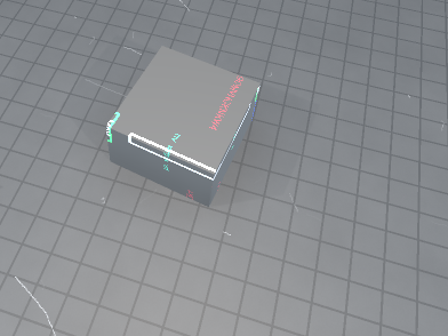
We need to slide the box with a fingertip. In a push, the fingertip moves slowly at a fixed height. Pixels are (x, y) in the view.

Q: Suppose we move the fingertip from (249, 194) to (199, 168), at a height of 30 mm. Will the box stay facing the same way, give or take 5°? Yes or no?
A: No
